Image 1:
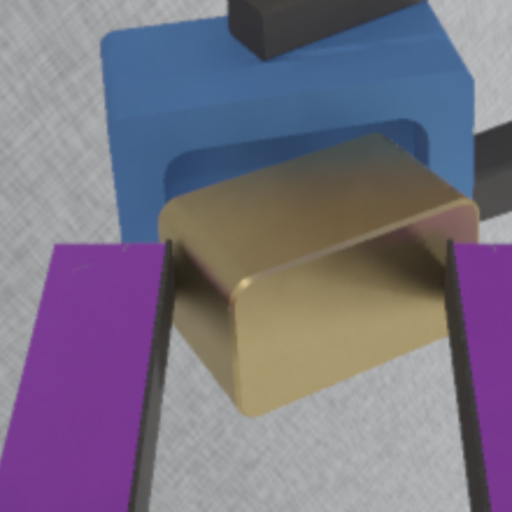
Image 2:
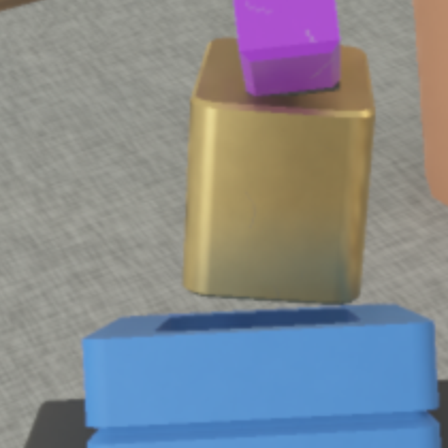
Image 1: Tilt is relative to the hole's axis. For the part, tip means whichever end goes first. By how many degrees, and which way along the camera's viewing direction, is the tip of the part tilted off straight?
3° away from the camera
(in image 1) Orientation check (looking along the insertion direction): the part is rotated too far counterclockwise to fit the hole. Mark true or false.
False
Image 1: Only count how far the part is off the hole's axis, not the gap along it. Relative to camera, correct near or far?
Far
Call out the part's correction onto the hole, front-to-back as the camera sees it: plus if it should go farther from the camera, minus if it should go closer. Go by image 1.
+2.8 mm
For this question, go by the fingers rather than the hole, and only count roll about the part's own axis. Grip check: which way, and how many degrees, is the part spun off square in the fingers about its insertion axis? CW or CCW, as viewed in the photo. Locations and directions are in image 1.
CCW 3°
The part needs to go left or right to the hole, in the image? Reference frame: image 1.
Right
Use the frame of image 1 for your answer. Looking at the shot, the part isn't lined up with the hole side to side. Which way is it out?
Left
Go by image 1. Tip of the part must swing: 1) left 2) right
2
